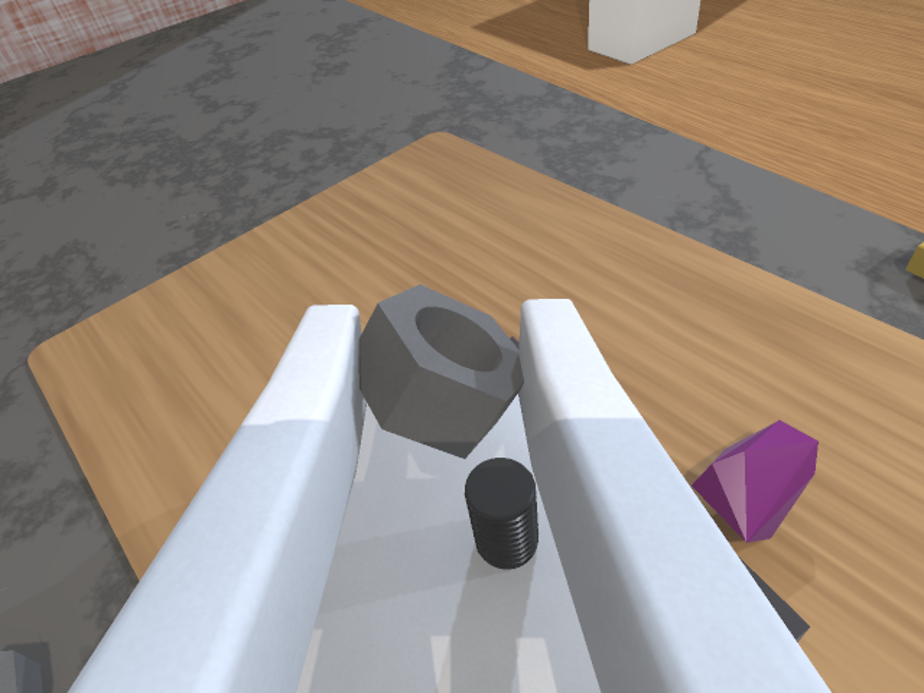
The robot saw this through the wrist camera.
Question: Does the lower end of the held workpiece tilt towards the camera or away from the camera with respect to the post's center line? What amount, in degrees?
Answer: Towards, 9.2°
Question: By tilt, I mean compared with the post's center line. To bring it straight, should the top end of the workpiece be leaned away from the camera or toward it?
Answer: Lean it 9.2 degrees toward the camera.
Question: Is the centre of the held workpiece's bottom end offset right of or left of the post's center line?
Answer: Left
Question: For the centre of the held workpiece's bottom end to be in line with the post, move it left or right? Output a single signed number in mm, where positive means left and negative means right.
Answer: -11.1
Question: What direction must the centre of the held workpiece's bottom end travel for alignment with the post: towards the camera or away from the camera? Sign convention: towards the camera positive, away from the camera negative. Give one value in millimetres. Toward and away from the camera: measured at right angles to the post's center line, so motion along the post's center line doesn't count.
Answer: -0.5
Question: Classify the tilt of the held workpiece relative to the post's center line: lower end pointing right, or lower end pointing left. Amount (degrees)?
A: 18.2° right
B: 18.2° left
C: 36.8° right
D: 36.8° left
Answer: D
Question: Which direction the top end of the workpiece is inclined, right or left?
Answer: It is inclined to the right.
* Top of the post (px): (499, 486)
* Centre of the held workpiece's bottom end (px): (423, 396)
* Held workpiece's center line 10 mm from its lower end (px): (449, 354)
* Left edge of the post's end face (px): (467, 492)
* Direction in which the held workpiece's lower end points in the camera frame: [-0.47, 0.75, 0.48]
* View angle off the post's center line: 30.9°
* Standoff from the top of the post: 35.6 mm
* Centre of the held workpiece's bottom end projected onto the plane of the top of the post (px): (450, 498)
